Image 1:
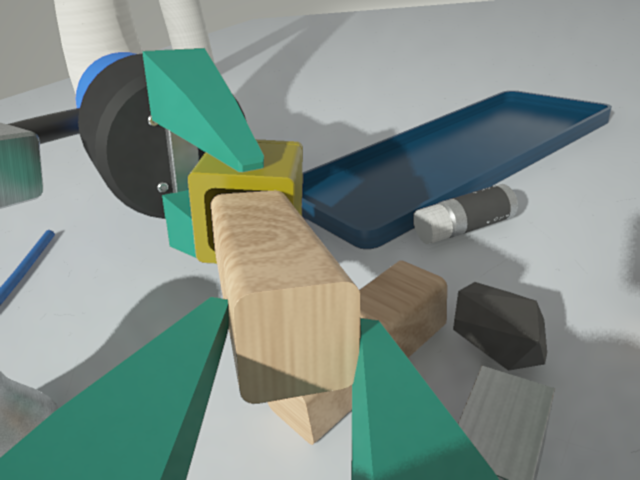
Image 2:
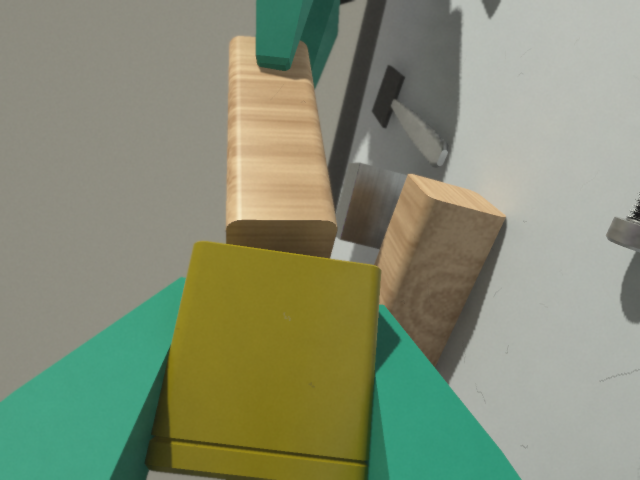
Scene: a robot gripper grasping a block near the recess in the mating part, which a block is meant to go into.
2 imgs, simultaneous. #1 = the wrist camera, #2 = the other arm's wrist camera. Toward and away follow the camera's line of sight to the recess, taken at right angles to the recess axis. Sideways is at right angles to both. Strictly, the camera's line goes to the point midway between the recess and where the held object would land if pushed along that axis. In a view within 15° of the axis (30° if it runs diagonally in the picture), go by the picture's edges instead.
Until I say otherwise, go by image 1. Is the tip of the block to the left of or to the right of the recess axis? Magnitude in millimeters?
3.4 mm right

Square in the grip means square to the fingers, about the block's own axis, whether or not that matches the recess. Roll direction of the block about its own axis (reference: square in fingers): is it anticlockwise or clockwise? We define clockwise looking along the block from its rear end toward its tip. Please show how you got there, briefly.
Across its tip, its midline runs from (213, 231) to (286, 224)
Square in the fingers, that would run from (213, 225) to (286, 230)
So it's rolled about 9° anticlockwise
=> anticlockwise

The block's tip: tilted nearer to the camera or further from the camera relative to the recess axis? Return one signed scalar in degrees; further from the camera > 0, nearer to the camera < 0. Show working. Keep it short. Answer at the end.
Tip at (251, 228)
50 mm back along its center line: (276, 288)
If it were straight, that would be at (217, 320)
The difference has a component of 41.7 px nearer to the camera
At about 3.07 px/mm, that's 41.7 / 3.07 = 13.6 mm
Its rear end leans asin(13.6 / 50) = 16° that way, so its tip points further from the camera
=> 16

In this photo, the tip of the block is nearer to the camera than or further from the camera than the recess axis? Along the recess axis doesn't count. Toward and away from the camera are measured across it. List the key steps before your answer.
Image 1: tip at (251, 228), recess at (242, 223)
Image 2: tip at (279, 254), recess at (285, 279)
Let g be the gap along the axis, d the offset away from image 1's camera, and s the offset to the right in image 1
s ≈ 3.4 mm
In image 1 it looks 0.5 mm out along the axis: 0.5 g + 0.86 d - 0.02 s = 0.5
In image 2 it looks 5.8 mm out along the axis: 0.96 g + 0.1 d - 0.26 s = 5.8
Solving: g = 7.3 mm, d = -3.6 mm
=> nearer

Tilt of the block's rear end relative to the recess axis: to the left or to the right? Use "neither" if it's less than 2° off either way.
right
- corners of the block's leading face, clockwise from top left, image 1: (210, 195), (285, 189), (288, 258), (216, 265)
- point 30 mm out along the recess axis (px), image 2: (301, 165)
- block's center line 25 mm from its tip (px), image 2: (274, 181)
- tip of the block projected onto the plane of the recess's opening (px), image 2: (275, 283)
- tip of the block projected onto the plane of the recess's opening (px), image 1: (254, 218)

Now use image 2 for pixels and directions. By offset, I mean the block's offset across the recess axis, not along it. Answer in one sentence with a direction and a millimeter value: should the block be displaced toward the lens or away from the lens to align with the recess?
It should be displaced 4.4 mm toward the lens.

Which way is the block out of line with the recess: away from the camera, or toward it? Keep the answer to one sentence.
It is out of line away from the camera.

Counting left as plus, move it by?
-2.2 mm
